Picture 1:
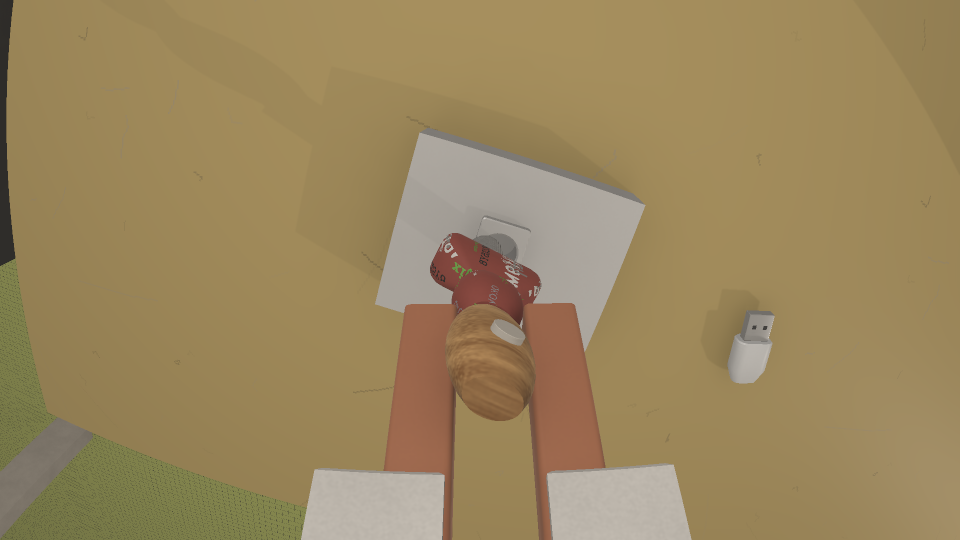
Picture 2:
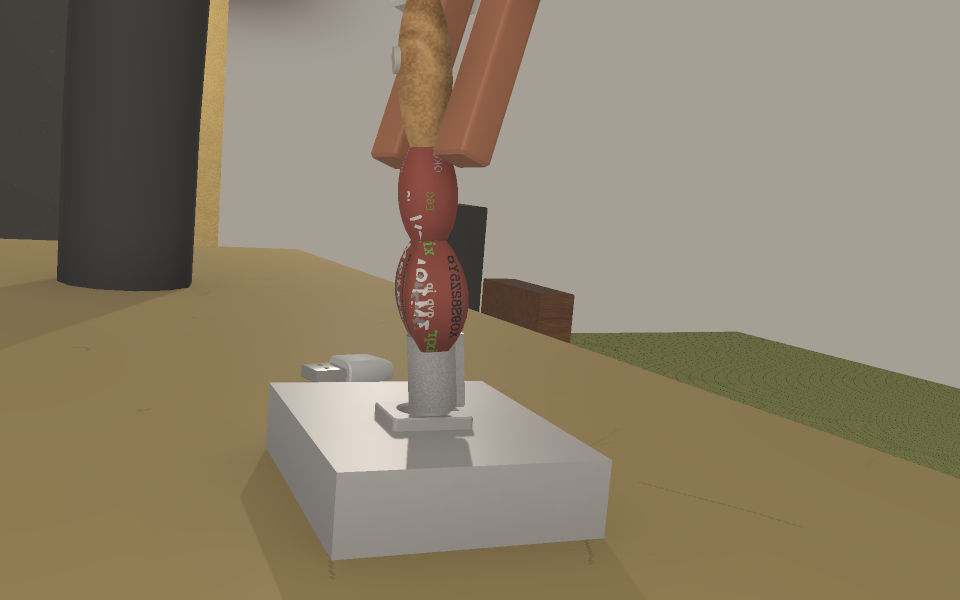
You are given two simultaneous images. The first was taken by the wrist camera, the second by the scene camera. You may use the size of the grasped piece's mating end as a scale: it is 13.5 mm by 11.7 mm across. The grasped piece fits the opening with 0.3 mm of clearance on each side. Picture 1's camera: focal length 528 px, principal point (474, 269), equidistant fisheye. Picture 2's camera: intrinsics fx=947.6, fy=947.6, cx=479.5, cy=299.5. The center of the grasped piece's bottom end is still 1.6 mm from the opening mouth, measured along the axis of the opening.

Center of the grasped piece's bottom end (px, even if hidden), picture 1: (484, 252)
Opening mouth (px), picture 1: (498, 252)
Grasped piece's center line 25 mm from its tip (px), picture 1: (485, 273)
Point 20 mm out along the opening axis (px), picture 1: (496, 274)
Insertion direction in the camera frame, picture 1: [0.06, -0.35, 0.94]
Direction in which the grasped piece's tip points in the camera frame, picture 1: [0.00, -0.27, 0.96]
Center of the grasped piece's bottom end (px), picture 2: (432, 407)
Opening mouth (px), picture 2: (423, 408)
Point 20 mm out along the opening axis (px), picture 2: (429, 329)
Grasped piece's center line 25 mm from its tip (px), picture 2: (430, 304)
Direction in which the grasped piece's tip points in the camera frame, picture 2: [0.02, 0.99, 0.13]
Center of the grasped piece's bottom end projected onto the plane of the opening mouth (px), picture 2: (432, 413)
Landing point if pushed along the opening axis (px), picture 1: (484, 250)
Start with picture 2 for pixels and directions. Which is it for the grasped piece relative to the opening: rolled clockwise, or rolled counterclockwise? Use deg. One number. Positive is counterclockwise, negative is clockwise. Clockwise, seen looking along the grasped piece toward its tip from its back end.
-10
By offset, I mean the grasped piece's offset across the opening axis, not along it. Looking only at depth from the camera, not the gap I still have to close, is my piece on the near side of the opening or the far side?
It's on the near side.
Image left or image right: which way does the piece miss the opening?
Image right
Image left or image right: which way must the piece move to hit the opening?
Image left
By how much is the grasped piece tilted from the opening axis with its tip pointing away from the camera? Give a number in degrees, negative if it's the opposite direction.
0
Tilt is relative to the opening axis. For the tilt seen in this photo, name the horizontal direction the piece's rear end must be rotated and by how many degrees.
Right, 6°
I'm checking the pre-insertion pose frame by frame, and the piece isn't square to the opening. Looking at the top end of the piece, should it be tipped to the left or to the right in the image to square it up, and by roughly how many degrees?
To the right, about 6°
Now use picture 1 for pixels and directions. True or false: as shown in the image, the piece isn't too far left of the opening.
False
